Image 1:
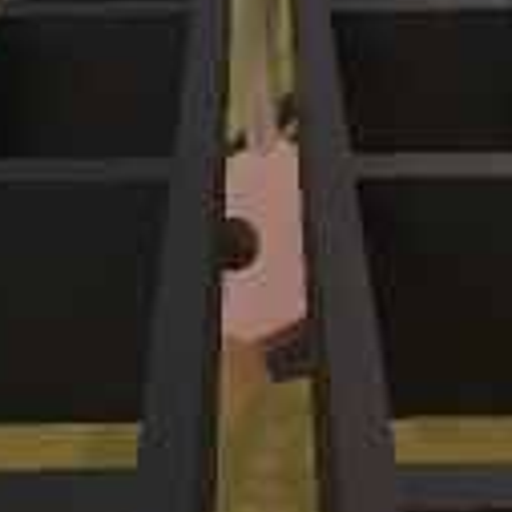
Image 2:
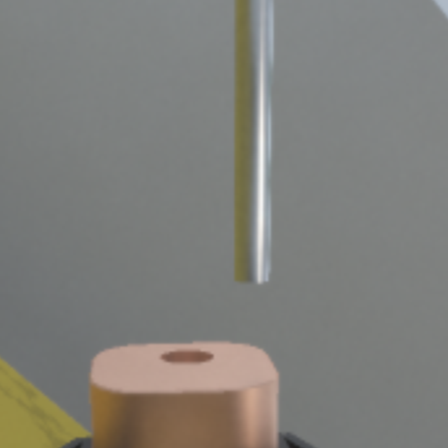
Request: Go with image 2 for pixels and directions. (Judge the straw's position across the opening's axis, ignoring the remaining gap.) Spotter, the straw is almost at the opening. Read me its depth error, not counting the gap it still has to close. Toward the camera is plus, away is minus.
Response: +9.1 mm
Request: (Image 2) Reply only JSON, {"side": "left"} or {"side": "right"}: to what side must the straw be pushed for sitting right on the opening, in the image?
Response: {"side": "left"}
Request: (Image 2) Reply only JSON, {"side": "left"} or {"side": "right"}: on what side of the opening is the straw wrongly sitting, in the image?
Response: {"side": "right"}
